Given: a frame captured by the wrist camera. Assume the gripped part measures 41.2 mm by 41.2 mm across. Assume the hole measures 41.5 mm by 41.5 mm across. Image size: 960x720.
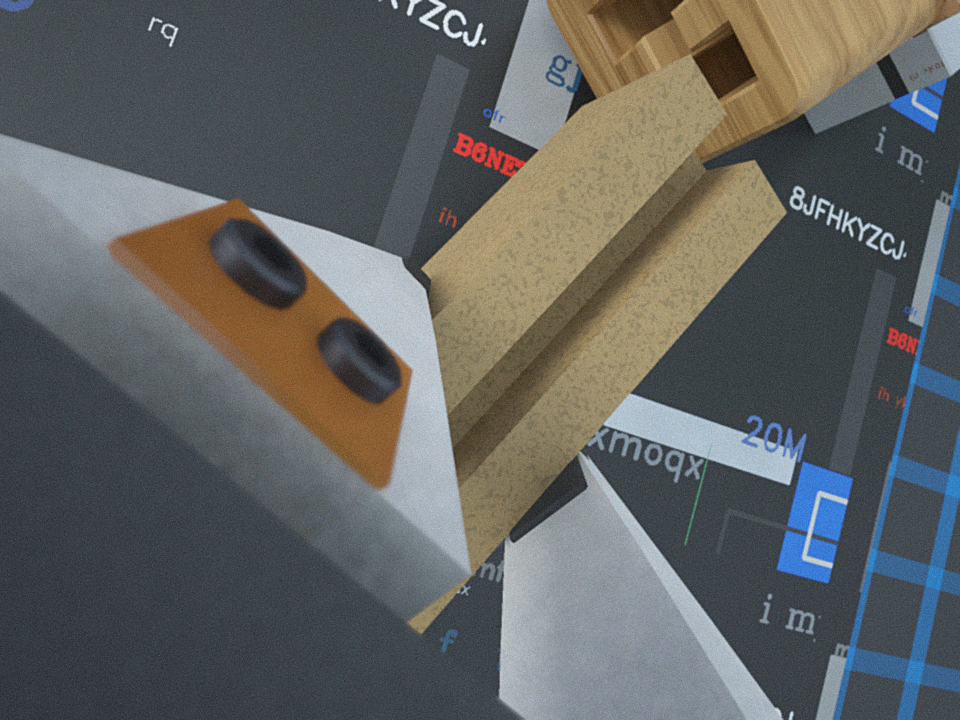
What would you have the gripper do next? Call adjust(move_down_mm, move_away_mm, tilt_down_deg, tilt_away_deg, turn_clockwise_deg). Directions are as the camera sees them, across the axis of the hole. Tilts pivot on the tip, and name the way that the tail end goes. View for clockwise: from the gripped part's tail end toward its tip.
adjust(-24.8, 17.0, -12, -3, -8)

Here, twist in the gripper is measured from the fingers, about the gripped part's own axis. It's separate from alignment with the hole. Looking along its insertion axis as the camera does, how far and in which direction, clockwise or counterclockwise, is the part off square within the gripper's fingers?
It's 4° clockwise off square in the fingers.

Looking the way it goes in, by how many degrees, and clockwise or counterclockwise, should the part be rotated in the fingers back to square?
It should be rotated 4° counterclockwise back to square.
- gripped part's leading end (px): (676, 155)
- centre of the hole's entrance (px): (664, 45)
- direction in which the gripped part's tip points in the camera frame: [0.67, -0.72, 0.17]
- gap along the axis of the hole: 27.0 mm
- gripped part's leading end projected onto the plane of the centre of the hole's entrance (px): (751, 104)
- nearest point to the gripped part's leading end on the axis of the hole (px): (591, 90)
